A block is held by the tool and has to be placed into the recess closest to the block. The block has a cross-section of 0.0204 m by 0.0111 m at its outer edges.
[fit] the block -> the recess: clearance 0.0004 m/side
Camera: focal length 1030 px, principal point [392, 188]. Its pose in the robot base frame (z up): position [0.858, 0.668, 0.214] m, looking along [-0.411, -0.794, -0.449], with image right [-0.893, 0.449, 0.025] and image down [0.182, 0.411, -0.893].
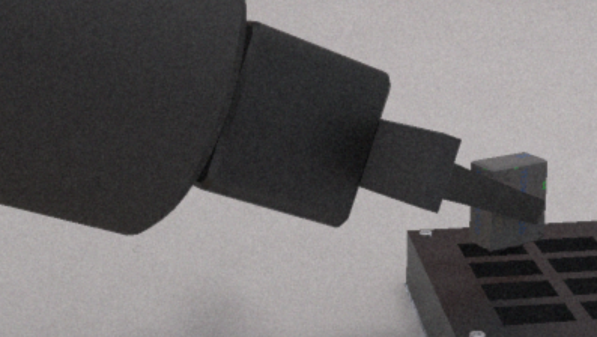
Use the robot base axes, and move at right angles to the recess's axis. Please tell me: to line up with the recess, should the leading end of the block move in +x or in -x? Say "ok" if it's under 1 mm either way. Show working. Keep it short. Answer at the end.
Move right ≈ -0.1 mm, along [-0.83, 0.55, 0.04]
Move away from the camera ≈ 0.9 mm, along [-0.55, -0.82, -0.13]
x: -0.1 × -0.83 + 0.9 × -0.55 = -0.4 mm
Final answer: ok

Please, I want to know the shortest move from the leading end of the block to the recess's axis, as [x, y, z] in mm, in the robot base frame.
[-0.4, -0.8, -0.1]

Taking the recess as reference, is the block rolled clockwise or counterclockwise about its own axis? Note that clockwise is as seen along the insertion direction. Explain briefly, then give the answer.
Across its leading end, its midline runs from [481, 246] to [530, 235]
Matched to the recess, that would run from [476, 242] to [536, 239]
So it's rolled about 23° counterclockwise
Final answer: counterclockwise

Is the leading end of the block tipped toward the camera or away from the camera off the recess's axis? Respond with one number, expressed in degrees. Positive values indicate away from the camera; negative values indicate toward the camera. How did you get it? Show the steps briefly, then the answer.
Leading end at [506, 241]
20 mm back along its center line: [508, 178]
If it were straight, that would be at [509, 179]
The difference has a component of 0.6 px away from the camera
At about 1.04 px/mm, that's 0.6 / 1.04 = 0.6 mm
Its tail end leans asin(0.6 / 20) = 2° that way, so its leading end points toward the camera
Final answer: -2

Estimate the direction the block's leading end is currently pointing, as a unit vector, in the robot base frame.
[0.05, 0.16, -0.99]
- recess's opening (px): [505, 268]
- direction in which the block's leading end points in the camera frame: [0.00, 0.96, 0.30]
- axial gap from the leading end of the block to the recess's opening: 9.5 mm
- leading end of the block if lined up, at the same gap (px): [506, 240]
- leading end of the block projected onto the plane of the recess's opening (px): [505, 269]
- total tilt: 2°
